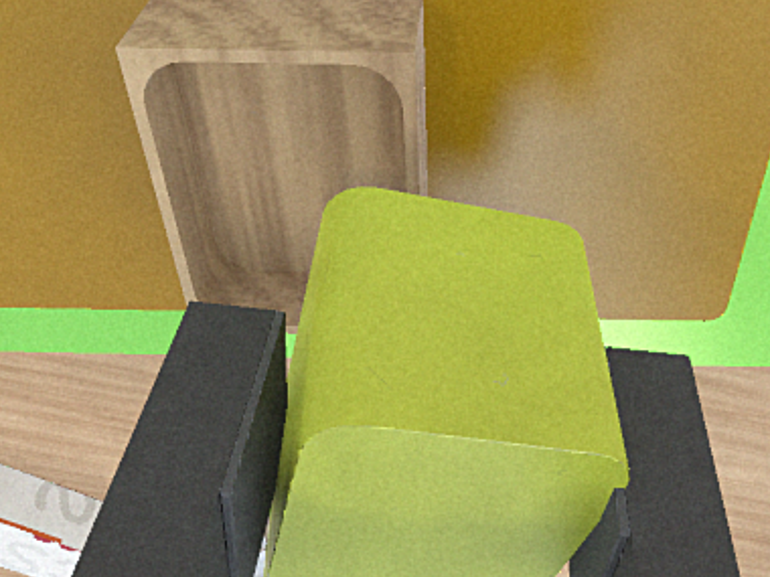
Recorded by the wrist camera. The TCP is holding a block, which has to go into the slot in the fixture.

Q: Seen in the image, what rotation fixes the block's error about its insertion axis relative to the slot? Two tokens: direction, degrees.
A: anticlockwise 15.3
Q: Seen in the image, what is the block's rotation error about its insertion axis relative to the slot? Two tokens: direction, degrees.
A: clockwise 15.3
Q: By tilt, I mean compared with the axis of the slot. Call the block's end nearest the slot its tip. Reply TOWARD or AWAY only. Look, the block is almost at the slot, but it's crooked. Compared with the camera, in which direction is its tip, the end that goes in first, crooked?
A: TOWARD
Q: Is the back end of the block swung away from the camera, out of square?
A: Yes
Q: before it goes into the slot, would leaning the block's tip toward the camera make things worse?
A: yes
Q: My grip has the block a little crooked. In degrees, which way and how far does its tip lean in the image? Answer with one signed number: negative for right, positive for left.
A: 4.9°
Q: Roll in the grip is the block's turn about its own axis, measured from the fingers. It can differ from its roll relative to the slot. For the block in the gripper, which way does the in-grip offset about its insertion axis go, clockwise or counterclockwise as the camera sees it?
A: clockwise
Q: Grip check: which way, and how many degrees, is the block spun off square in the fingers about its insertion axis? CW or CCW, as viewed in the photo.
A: CW 9.6°
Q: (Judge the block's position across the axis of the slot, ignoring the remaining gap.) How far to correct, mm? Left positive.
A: 20.3 mm
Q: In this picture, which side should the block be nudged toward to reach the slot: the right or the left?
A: It should be nudged toward the left.
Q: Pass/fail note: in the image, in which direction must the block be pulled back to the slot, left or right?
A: Left
